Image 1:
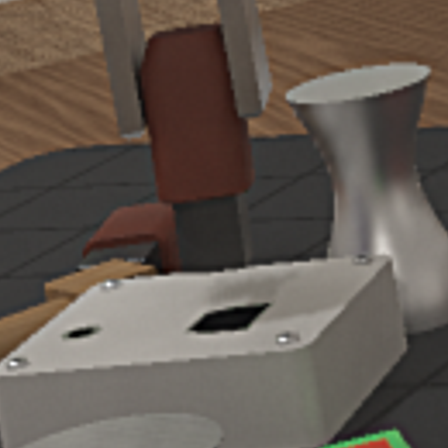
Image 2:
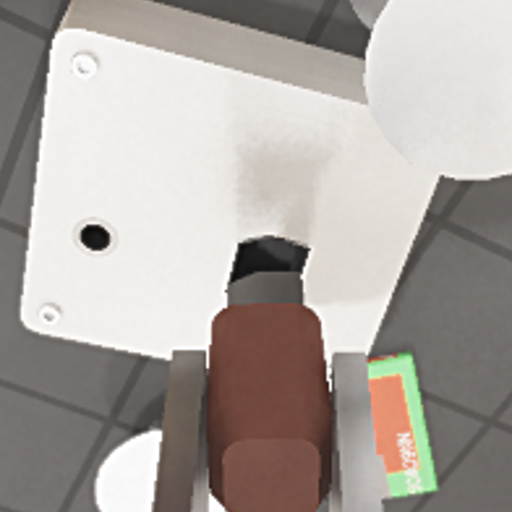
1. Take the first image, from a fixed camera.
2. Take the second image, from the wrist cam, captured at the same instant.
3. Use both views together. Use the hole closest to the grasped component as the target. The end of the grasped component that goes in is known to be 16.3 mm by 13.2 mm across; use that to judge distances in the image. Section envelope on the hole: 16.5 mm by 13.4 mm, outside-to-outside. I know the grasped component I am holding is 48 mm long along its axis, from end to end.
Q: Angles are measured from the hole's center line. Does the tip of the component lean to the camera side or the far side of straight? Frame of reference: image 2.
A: It leans to the far side, by 5°.
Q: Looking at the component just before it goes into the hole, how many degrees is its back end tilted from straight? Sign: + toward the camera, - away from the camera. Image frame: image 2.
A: +5°
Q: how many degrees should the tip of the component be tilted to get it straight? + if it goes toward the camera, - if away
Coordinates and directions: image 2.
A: +5°
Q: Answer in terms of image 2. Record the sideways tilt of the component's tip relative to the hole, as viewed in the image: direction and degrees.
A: Left, 2°
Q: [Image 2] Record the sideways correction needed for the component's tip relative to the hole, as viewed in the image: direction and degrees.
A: Right, 2°
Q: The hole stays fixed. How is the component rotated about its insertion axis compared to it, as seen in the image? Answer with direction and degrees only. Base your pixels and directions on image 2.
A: counterclockwise 15 degrees
